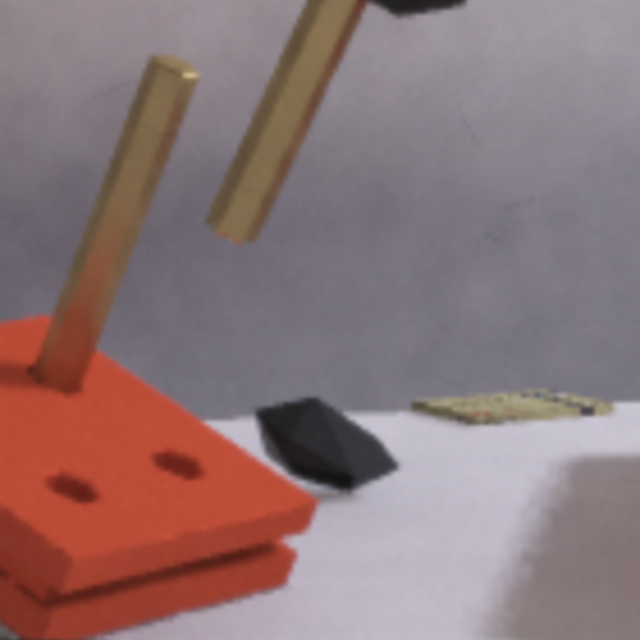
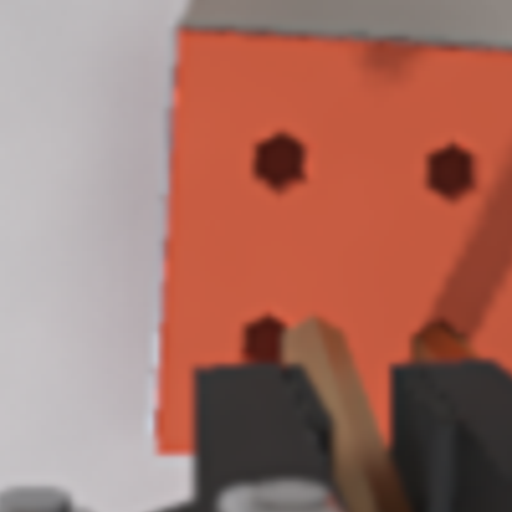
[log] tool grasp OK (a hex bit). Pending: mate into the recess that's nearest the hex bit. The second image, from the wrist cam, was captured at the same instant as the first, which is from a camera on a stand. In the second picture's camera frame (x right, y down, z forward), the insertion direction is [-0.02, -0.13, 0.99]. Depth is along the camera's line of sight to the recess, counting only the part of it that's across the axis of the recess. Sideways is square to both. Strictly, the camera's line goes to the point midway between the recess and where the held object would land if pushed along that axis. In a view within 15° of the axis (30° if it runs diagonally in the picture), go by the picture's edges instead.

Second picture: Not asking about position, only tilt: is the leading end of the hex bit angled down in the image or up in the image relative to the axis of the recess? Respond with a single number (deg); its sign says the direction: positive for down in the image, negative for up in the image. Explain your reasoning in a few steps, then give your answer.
Leading end at (313, 346)
50 mm back along its center line: (354, 490)
If it were straight, that would be at (379, 468)
The difference has a component of 21.9 px down in the image
At about 10.64 px/mm, that's 21.9 / 10.64 = 2.1 mm
Its rear end leans asin(2.1 / 50) = 2° that way, so its leading end points up in the image
So: -2
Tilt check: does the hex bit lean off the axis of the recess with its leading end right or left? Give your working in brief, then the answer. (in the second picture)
Leading end at (313, 346)
50 mm back along its center line: (354, 490)
If it were straight, that would be at (379, 468)
The difference has a component of 24.5 px left
At about 11.04 px/mm, that's 24.5 / 11.04 = 2.2 mm
Its rear end leans asin(2.2 / 50) = 3° that way, so its leading end points right
So: Right
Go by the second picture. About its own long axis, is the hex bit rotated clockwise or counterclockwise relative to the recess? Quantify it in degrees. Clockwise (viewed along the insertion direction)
Counterclockwise, 4°
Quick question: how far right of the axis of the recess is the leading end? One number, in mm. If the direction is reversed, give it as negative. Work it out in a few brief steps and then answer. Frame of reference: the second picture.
Leading end at (313, 346), recess at (269, 343)
Gap along the axis ≈ 41.9 mm
Pushed straight in, it lands at (278, 283)
Its miss has a component of 8.8 px right
Scale that way ≈ 6.77 px/mm
Offset = 8.8 / 6.77 = 1.3 mm
So: +1.3
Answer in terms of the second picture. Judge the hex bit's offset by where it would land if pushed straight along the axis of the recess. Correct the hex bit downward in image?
Yes
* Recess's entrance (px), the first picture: (176, 462)
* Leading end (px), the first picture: (229, 232)
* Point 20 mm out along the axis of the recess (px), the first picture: (219, 352)
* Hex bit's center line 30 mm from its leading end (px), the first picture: (309, 60)
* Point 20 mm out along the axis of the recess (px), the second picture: (282, 375)
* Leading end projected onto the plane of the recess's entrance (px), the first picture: (138, 467)
